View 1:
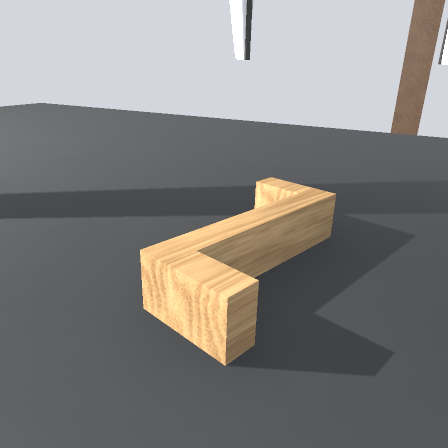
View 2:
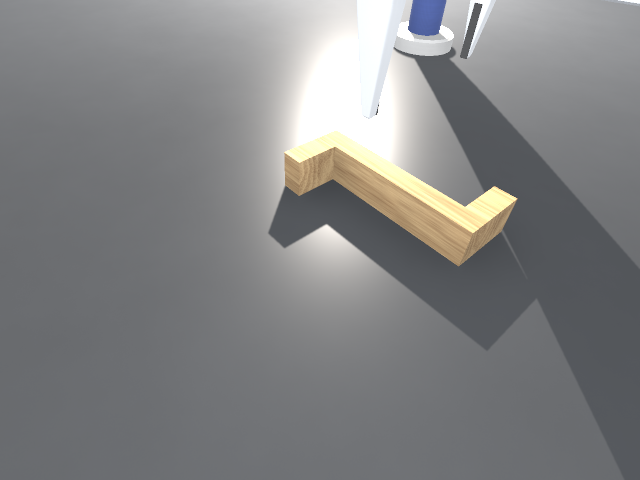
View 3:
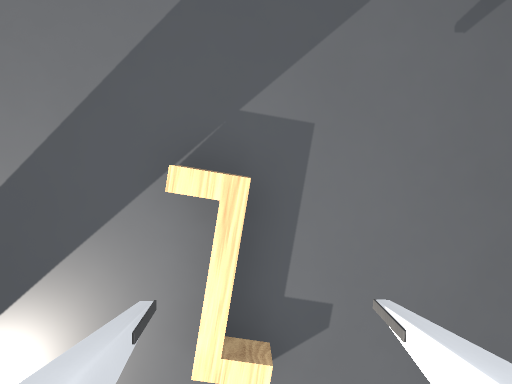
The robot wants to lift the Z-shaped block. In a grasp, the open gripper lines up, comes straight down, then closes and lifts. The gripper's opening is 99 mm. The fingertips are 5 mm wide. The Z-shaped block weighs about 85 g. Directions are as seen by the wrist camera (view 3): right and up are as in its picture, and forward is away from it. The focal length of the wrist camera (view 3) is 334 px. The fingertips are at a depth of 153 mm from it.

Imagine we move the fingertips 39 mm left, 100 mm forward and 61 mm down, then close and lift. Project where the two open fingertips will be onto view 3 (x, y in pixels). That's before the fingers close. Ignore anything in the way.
(143, 341) and (275, 339)

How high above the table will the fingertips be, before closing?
21 mm

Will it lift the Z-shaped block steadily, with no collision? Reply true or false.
true
